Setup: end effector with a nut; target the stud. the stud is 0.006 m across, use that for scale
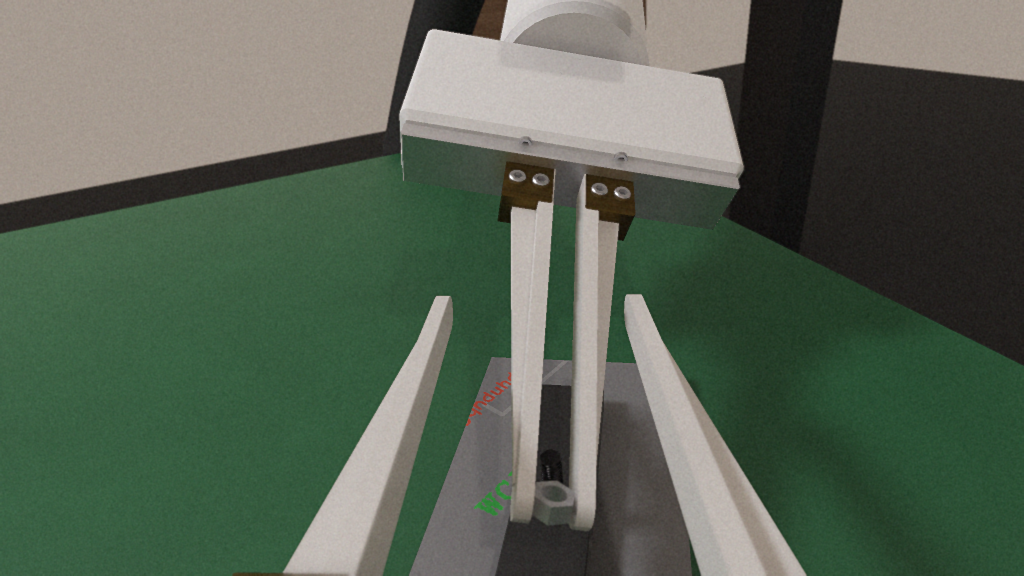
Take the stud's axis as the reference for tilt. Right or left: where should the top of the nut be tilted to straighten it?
left
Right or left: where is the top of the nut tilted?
right
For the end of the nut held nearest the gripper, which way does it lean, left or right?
right
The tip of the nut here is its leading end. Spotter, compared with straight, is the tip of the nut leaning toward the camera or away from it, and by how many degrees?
Toward the camera, 16°
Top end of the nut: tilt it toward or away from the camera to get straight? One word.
toward
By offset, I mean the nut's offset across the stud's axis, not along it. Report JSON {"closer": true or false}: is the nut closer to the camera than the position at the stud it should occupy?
{"closer": true}
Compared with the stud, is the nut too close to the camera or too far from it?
Too close
